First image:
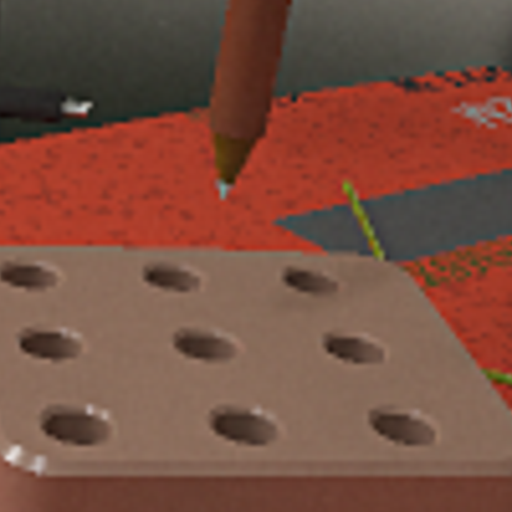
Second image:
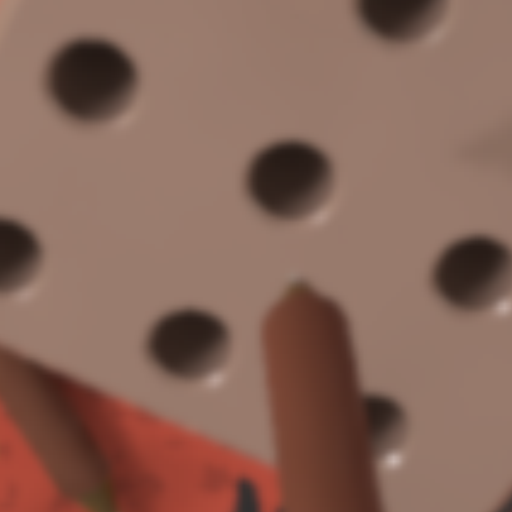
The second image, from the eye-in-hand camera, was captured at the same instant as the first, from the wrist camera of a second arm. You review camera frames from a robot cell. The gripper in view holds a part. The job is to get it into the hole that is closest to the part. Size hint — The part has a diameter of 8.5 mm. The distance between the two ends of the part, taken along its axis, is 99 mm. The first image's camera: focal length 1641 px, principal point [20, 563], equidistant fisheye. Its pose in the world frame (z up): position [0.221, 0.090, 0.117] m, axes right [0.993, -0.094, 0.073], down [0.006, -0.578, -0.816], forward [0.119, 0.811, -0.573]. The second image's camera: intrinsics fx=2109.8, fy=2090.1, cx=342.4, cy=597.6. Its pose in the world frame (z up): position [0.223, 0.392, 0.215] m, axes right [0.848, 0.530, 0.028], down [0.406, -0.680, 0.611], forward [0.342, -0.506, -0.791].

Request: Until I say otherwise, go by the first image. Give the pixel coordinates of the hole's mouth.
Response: [207, 343]
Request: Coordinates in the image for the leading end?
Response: [223, 197]
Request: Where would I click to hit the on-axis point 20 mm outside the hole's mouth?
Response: [225, 222]
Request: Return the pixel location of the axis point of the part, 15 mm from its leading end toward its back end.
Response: [241, 100]
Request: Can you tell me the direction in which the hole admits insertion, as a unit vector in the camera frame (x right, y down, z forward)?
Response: [-0.07, 0.82, 0.57]
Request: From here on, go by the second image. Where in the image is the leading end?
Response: [297, 277]
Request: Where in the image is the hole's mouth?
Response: [292, 184]
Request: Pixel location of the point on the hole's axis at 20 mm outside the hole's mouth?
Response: [294, 274]
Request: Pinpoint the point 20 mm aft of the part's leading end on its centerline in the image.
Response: [313, 383]
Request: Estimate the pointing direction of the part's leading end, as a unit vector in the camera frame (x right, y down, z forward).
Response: [-0.09, -0.61, 0.79]
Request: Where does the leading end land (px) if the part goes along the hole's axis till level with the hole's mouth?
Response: [294, 173]
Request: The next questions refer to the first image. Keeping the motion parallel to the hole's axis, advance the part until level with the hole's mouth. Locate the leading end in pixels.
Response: [203, 339]
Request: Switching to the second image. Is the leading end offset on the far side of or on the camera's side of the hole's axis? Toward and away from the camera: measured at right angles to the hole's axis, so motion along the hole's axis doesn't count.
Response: camera's side
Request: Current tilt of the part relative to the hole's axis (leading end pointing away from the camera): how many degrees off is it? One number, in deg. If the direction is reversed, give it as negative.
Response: 0
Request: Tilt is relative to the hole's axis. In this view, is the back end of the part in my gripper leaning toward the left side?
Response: No
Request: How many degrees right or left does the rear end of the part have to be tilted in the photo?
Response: 4° left.
